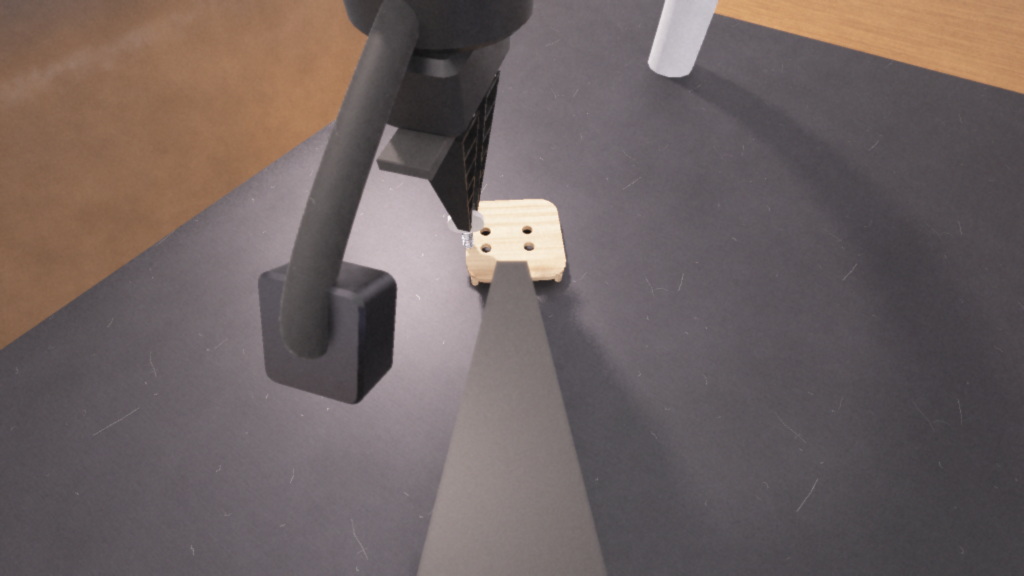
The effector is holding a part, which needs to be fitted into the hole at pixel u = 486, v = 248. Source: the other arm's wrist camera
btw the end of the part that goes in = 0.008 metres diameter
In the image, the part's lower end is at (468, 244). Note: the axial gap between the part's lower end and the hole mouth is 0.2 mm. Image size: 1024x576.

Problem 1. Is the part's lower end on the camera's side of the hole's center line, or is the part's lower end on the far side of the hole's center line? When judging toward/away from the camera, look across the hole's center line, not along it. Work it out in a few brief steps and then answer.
Tip at (468, 244), hole at (486, 248)
Gap along the axis ≈ 0.2 mm
Pushed straight in, it lands at (468, 244)
Its miss has a component of 4.6 px away from the camera
Scale that way ≈ 1.07 px/mm
Offset = 4.6 / 1.07 = 4.3 mm
So: Far side

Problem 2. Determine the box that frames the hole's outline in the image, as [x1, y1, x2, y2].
[480, 243, 491, 252]

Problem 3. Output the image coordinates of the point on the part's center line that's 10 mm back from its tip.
(467, 235)

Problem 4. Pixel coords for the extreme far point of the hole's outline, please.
(485, 243)

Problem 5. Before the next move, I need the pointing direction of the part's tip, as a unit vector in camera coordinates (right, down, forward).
[-0.01, 0.54, 0.84]

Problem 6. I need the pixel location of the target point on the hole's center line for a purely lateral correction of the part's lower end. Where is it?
(486, 247)

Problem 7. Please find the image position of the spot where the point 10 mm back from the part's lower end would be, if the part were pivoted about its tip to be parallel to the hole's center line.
(467, 235)
